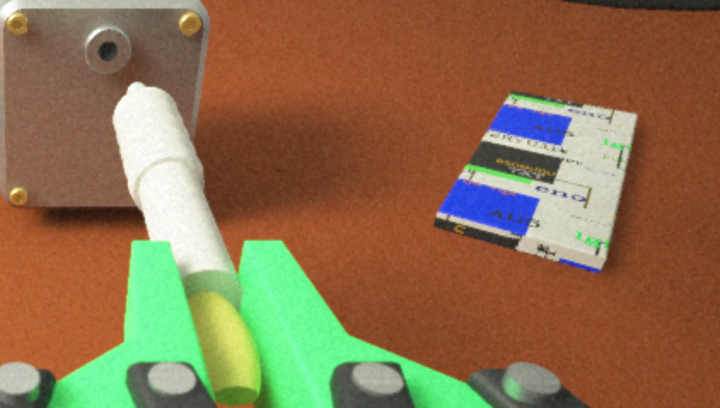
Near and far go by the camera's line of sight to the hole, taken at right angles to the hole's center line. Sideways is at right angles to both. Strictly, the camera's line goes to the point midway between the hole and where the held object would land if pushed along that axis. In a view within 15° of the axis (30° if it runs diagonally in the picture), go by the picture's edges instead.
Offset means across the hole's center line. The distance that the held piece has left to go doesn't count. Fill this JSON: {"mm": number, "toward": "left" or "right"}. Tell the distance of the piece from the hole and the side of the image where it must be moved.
{"mm": 4, "toward": "left"}
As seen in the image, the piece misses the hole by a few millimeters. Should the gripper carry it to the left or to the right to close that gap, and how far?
To the left, 4 mm
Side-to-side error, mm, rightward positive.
4 mm
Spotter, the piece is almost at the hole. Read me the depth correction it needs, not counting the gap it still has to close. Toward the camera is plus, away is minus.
+2 mm
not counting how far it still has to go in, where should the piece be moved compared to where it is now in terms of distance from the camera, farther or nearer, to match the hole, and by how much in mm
nearer, 2 mm
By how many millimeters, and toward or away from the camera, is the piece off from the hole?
2 mm away from the camera.
